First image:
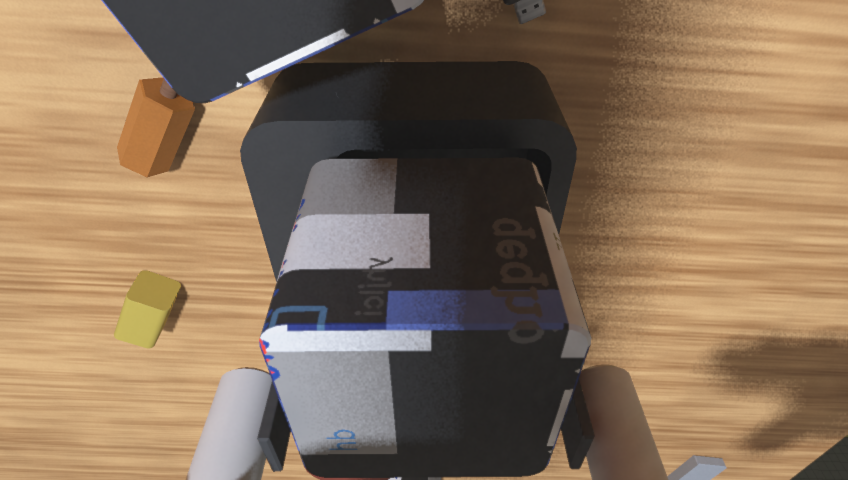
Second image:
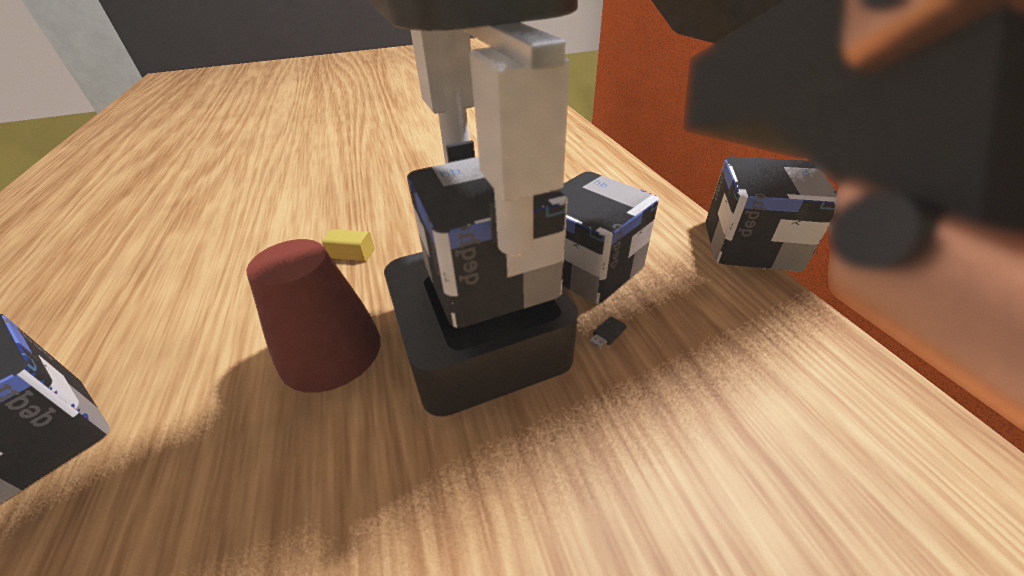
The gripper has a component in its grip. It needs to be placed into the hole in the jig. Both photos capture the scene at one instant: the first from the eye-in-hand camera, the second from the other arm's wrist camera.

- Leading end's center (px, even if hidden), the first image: (424, 244)
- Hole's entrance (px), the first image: (440, 234)
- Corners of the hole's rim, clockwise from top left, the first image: (330, 149), (555, 148), (526, 299), (352, 301)
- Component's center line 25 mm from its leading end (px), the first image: (424, 309)
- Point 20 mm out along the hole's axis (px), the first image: (443, 281)
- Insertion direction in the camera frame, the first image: [0.00, -0.66, 0.75]
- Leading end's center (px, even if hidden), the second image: (490, 277)
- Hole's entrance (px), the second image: (489, 295)
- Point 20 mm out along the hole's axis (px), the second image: (486, 267)
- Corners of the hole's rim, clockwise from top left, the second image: (421, 277), (519, 251), (566, 316), (450, 353)
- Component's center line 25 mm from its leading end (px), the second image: (487, 239)
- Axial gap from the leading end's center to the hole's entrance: 0.0080 m
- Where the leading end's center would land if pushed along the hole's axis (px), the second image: (491, 288)
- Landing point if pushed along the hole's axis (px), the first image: (424, 227)

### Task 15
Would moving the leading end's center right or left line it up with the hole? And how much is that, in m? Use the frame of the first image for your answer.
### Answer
0.0051 m right

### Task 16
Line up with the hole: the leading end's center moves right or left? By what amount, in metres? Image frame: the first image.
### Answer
0.0051 m right

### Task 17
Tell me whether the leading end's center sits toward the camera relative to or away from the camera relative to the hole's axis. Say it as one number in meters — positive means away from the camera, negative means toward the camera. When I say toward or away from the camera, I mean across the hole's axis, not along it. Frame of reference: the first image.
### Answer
-0.0032

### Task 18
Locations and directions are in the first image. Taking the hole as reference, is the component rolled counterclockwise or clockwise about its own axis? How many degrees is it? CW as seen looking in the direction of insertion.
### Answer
0°

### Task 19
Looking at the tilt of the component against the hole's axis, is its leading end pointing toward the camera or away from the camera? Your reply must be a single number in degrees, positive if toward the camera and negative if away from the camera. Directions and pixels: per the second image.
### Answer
0
